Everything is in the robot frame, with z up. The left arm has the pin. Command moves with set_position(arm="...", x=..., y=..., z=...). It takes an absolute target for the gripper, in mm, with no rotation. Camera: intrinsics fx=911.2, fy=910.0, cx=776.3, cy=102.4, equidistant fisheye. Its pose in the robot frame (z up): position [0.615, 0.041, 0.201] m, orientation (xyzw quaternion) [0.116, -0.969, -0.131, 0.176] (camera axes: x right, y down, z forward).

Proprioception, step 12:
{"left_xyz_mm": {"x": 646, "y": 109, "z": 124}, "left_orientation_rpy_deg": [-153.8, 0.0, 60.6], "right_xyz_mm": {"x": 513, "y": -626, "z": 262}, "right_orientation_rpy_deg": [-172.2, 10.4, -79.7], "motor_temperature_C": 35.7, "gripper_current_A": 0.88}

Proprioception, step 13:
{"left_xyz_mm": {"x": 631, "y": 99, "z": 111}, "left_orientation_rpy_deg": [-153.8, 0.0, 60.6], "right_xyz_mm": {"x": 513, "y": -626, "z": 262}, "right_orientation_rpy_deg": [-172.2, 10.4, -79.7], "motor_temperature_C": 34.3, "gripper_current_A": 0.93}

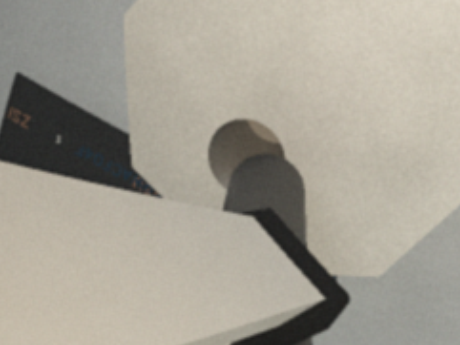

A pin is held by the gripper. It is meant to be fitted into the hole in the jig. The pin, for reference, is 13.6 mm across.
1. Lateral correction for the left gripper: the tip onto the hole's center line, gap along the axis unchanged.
set_position(arm="left", x=636, y=96, z=111)
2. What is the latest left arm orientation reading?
[-153.8, 0.0, 60.6]
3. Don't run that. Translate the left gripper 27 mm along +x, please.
set_position(arm="left", x=658, y=99, z=111)
